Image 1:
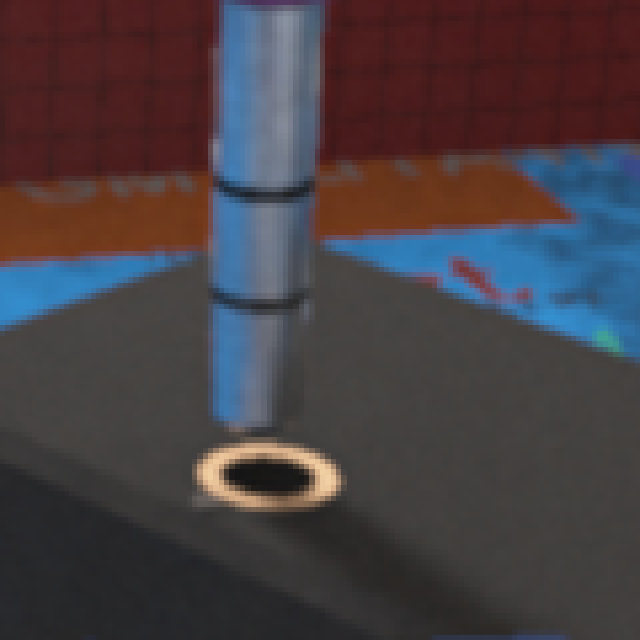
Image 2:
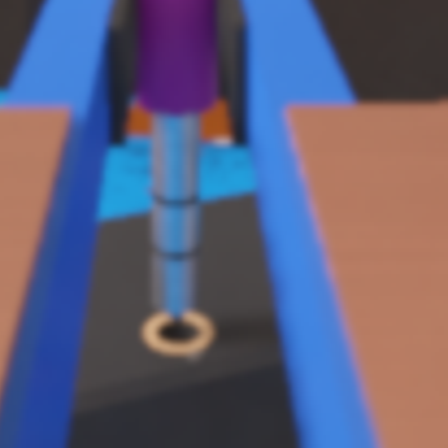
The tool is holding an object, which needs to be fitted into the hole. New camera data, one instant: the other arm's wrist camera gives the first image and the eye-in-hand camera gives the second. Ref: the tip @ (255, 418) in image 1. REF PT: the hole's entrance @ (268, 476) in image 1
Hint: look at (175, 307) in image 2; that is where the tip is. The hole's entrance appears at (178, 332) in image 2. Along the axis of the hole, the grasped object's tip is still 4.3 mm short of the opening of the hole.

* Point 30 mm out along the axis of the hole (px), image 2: (176, 124)

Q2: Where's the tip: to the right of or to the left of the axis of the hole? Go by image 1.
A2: Left

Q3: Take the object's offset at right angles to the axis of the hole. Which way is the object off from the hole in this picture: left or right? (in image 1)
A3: left
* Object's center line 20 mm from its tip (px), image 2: (176, 171)
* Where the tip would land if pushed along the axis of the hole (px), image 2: (176, 336)
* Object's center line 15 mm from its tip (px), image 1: (263, 206)
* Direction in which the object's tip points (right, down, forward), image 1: [-0.03, 0.88, 0.47]

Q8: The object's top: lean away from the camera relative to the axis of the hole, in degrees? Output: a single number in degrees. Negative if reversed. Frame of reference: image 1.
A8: -2
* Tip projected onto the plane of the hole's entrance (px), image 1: (251, 477)
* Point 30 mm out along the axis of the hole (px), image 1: (297, 41)

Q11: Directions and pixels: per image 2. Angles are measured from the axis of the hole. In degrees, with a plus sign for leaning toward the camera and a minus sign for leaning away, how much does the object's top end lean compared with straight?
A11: +2°

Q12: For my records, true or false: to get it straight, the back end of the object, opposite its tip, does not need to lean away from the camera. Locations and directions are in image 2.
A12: False
